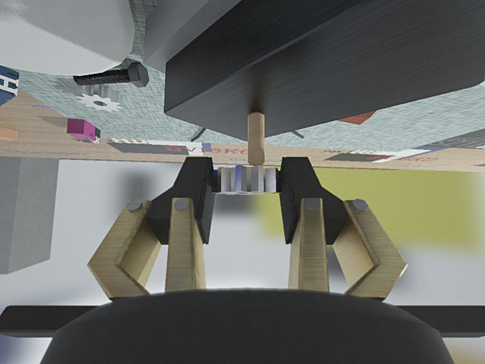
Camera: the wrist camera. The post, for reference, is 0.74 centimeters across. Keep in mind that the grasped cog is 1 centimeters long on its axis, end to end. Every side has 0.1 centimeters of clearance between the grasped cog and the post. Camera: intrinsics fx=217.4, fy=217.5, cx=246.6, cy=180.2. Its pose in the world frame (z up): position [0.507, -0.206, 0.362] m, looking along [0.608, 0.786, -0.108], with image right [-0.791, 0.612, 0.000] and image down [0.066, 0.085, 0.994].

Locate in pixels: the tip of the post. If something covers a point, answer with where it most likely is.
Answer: [256, 165]

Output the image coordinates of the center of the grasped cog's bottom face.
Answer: [246, 171]

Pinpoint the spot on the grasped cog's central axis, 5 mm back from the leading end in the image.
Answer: [246, 182]

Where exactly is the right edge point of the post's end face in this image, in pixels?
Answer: [262, 164]

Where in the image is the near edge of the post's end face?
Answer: [256, 163]

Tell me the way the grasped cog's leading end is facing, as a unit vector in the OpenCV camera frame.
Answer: [0.00, -0.99, 0.11]

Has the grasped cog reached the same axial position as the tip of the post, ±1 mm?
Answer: no

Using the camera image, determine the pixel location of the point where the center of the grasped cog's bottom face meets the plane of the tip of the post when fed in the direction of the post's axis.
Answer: [246, 164]

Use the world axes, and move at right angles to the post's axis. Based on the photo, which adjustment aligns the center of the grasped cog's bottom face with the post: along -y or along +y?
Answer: +y

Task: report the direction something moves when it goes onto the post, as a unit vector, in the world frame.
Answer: [0.00, 0.00, -1.00]

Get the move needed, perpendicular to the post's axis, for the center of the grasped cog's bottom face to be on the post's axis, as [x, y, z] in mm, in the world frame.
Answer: [-2.7, 3.6, 0.0]

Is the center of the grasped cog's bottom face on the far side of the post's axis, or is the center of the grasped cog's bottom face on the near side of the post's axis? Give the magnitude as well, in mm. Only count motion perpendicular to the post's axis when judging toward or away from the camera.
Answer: Can't tell exactly from this view: probably between 8 mm to the near side and 2 mm to the far side. I'd look again from closer, or from another side.

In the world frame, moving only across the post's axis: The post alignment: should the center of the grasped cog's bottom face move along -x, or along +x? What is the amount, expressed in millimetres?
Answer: -x, 3 mm
